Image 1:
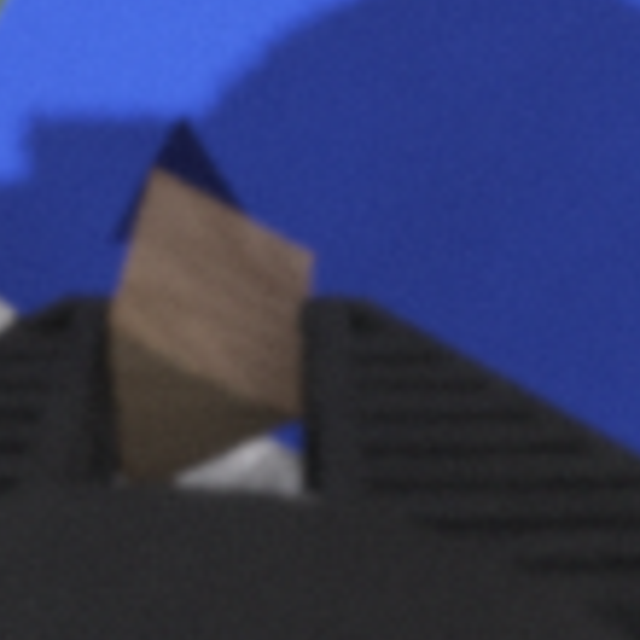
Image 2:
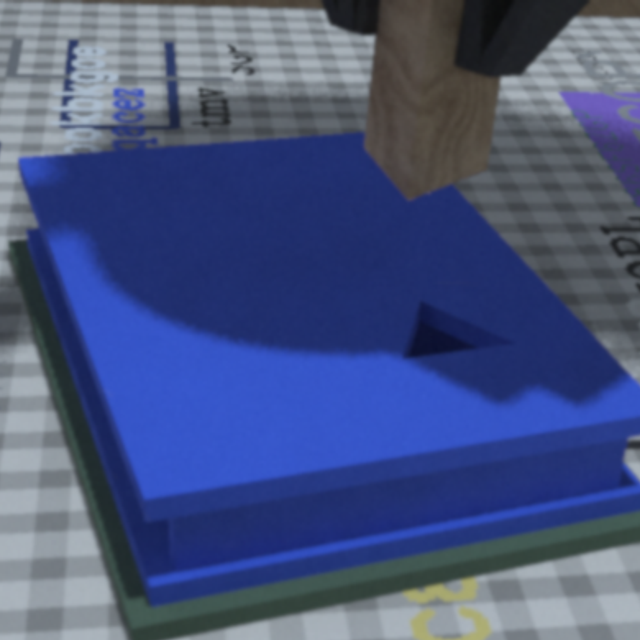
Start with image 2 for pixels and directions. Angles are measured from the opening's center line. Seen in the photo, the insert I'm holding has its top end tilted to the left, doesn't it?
No

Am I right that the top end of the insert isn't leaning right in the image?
No

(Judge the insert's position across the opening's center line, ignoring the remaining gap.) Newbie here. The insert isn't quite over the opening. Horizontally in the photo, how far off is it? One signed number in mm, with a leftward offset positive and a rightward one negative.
+5.3 mm

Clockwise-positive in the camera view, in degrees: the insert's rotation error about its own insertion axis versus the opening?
-29°

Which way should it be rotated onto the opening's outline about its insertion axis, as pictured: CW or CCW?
CW

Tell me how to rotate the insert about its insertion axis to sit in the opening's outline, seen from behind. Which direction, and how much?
Clockwise, 29 degrees
